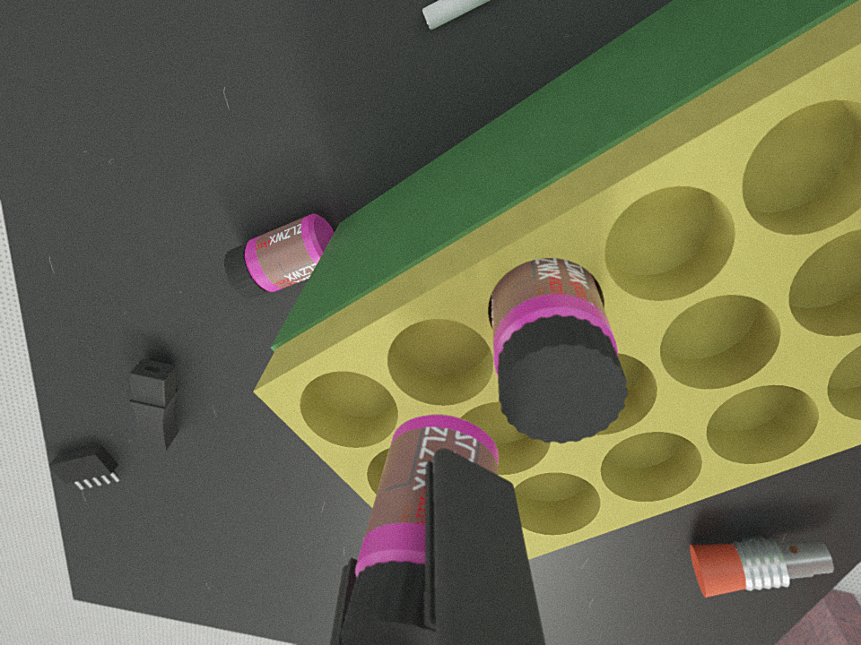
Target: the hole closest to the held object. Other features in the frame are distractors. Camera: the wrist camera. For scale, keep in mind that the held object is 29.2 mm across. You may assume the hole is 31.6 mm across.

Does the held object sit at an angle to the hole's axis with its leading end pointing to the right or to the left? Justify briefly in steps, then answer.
Leading end at (445, 445)
50 mm back along its center line: (409, 637)
If it were straight, that would be at (433, 623)
The difference has a component of 22.7 px to the left
At about 4.94 px/mm, that's 22.7 / 4.94 = 4.6 mm
Its rear end leans asin(4.6 / 50) = 5° that way, so its leading end points to the right
Answer: right

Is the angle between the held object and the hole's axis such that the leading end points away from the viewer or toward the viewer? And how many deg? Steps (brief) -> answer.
Leading end at (445, 445)
50 mm back along its center line: (409, 637)
If it were straight, that would be at (433, 623)
The difference has a component of 20.9 px away from the viewer
At about 2.78 px/mm, that's 20.9 / 2.78 = 7.5 mm
Its rear end leans asin(7.5 / 50) = 9° that way, so its leading end points toward the viewer
Answer: toward, 9°

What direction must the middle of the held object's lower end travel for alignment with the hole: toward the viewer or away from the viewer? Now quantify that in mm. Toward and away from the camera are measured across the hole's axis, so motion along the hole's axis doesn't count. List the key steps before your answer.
Leading end at (445, 445), hole at (440, 364)
Gap along the axis ≈ 22.2 mm
Pushed straight in, it lands at (449, 394)
Its miss has a component of 28.8 px away from the viewer
Scale that way ≈ 2.65 px/mm
Offset = 28.8 / 2.65 = 10.9 mm
Answer: toward, 10.9 mm

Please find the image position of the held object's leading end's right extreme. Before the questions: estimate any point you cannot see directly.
(491, 452)

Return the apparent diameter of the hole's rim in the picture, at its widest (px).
106 px

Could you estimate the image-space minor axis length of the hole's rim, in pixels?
86 px

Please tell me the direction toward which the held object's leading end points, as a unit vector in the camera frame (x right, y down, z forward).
[0.17, -0.63, 0.75]

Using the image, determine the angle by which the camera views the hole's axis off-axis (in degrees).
36°

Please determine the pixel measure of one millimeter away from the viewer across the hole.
2.7
